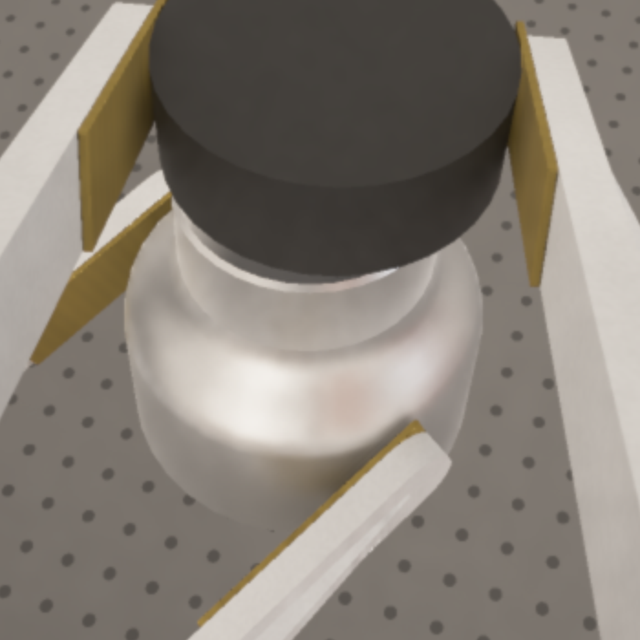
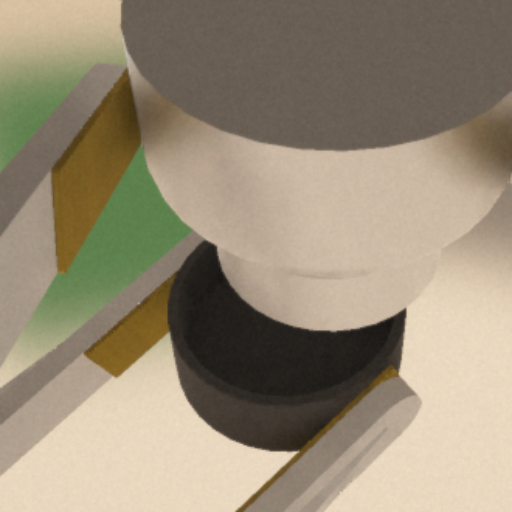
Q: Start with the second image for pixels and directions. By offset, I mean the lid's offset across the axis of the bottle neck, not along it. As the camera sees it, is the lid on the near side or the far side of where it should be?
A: the near side
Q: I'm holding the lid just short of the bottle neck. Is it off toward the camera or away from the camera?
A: It's off toward the camera.
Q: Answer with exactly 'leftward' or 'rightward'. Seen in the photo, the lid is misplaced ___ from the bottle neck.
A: leftward
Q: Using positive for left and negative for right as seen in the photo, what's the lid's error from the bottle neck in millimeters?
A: +7.9 mm
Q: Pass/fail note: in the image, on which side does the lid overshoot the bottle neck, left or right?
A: Left
